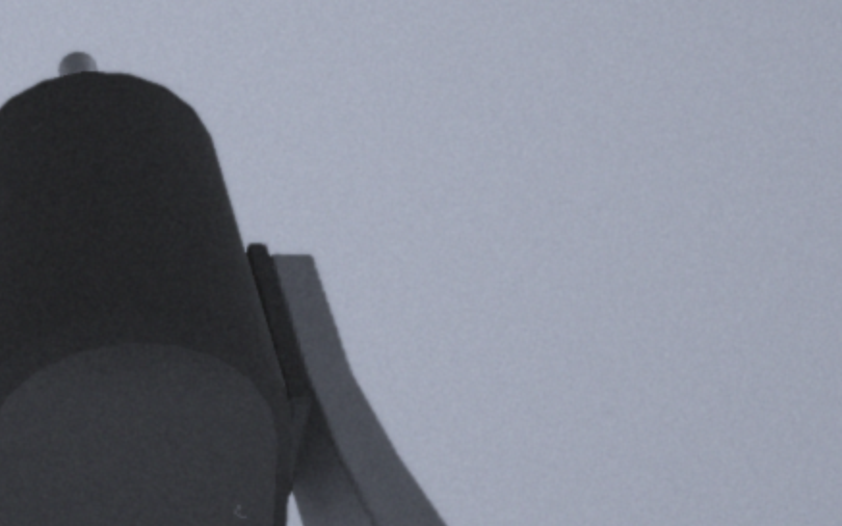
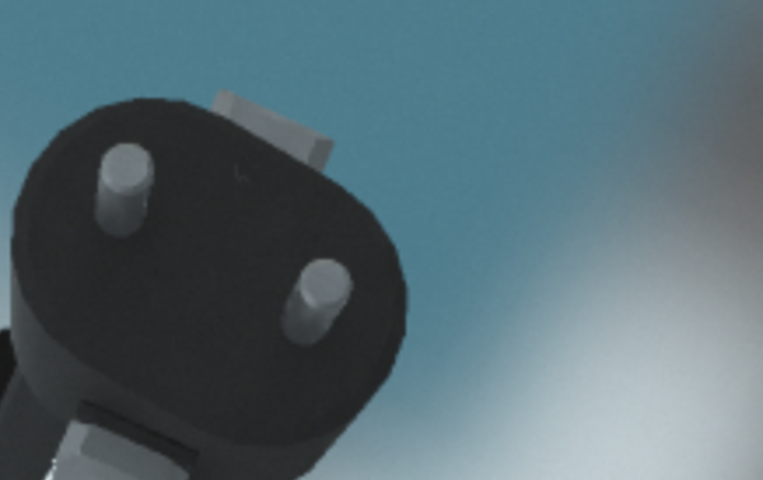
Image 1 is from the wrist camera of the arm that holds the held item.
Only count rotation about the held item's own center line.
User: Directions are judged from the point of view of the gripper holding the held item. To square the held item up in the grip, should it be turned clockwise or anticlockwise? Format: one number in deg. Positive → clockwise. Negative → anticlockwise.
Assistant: 6.3
